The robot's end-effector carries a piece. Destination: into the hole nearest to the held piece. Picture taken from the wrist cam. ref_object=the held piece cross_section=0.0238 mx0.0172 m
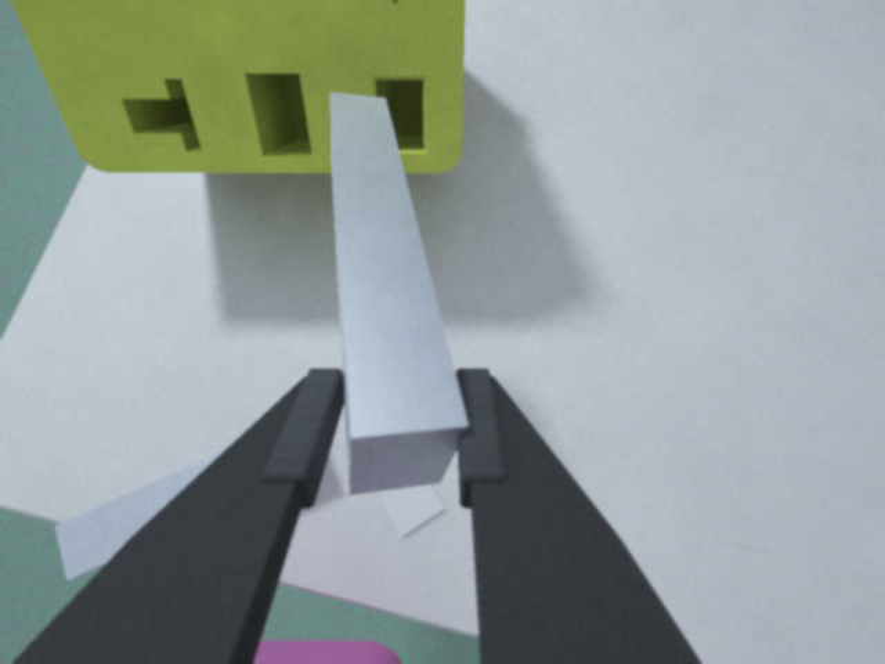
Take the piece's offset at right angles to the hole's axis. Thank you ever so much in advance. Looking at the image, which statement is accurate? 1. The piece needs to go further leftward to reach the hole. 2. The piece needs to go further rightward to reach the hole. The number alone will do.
2

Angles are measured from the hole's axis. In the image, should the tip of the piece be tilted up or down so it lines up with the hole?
down

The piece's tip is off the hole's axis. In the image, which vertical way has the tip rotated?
Up

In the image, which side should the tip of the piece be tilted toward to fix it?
Right

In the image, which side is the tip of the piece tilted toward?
Left

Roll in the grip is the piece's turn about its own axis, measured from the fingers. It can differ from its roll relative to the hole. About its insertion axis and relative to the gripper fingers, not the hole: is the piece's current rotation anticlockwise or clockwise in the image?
clockwise

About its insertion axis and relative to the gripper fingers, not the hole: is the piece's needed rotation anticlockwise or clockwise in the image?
anticlockwise

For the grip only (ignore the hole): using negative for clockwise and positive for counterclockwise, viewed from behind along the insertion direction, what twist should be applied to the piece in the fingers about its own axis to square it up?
10°

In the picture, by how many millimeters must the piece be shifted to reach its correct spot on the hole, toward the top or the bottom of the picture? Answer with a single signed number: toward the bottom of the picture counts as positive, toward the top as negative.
-3 mm

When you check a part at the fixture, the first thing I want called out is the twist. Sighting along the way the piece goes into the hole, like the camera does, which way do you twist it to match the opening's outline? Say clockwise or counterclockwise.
counterclockwise

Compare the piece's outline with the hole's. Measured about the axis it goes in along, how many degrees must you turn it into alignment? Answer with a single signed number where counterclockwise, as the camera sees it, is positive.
+9 degrees

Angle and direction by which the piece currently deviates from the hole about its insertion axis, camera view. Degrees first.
9° clockwise
